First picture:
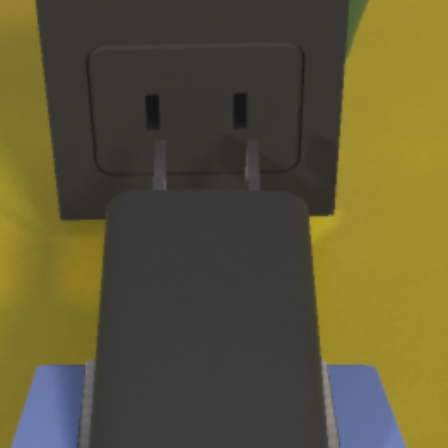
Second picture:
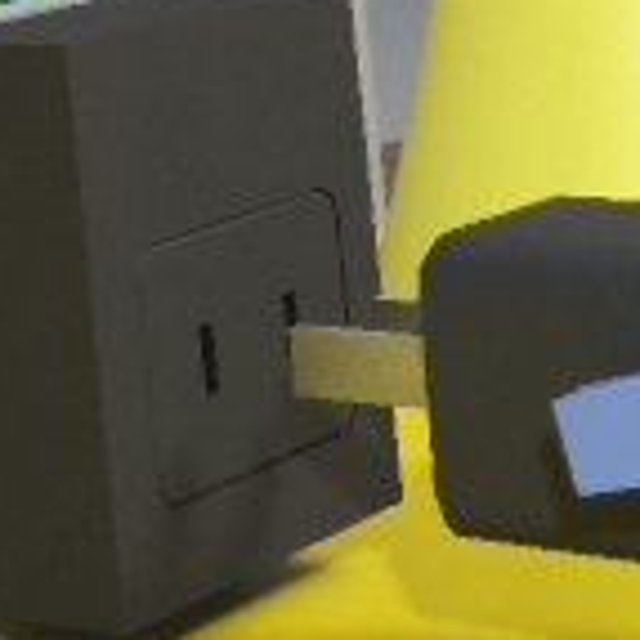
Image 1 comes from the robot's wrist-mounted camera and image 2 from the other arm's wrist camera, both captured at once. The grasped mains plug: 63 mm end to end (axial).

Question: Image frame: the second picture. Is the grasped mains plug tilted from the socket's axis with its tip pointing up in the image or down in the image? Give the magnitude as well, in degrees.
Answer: 1 degree up
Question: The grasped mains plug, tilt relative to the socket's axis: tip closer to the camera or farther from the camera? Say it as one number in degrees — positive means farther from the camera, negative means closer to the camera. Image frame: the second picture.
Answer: 0
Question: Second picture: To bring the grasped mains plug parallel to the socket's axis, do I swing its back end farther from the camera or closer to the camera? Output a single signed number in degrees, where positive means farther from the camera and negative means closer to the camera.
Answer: 0
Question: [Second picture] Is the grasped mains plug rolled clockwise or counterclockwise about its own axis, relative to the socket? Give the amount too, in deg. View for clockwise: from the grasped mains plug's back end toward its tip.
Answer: 1 degree clockwise
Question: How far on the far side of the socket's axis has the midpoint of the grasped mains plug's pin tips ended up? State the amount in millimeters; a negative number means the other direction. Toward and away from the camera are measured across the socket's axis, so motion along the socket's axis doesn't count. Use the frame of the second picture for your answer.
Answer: 1.2
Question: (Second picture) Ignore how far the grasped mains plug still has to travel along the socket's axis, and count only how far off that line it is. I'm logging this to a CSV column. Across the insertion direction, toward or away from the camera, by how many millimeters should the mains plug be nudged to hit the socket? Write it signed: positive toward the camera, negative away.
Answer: 1.2
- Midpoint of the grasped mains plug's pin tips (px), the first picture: (206, 155)
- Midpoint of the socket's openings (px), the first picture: (196, 112)
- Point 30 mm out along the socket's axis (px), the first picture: (198, 261)
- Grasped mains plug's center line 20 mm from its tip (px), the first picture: (206, 260)
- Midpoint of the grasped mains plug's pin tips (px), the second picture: (336, 343)
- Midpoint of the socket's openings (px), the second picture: (251, 342)
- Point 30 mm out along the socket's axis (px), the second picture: (501, 361)
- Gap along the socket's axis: 9.6 mm
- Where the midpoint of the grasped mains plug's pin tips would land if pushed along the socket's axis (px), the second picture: (259, 338)
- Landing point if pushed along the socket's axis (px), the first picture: (205, 111)
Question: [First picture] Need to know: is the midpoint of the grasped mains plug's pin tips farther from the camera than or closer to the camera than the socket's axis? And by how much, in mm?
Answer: 0.1 mm closer
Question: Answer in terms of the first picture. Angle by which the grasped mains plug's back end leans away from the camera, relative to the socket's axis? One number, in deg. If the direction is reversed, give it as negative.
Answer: 1
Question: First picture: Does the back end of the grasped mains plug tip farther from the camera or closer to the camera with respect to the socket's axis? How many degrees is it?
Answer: 1 degree farther
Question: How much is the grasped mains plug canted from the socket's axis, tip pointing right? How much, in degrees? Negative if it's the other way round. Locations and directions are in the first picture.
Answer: 1
